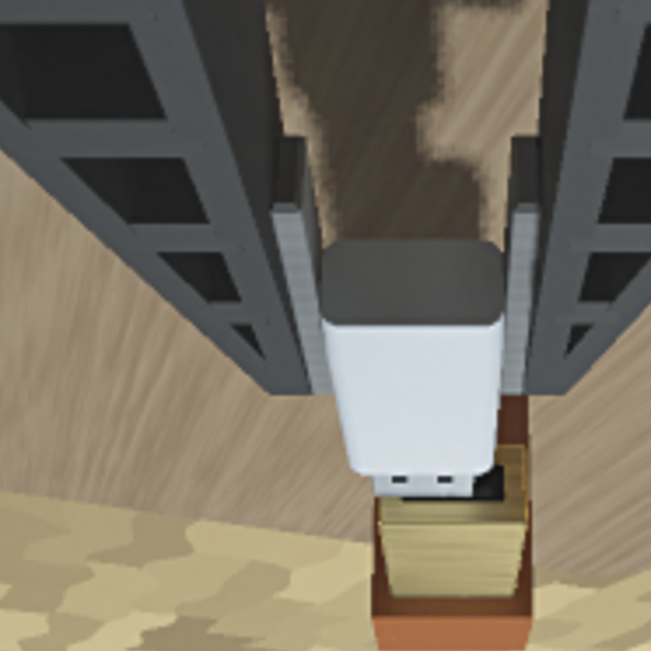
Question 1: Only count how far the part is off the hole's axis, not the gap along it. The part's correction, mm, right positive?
4 mm
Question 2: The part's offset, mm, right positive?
-4 mm
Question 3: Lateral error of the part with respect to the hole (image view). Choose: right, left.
Left
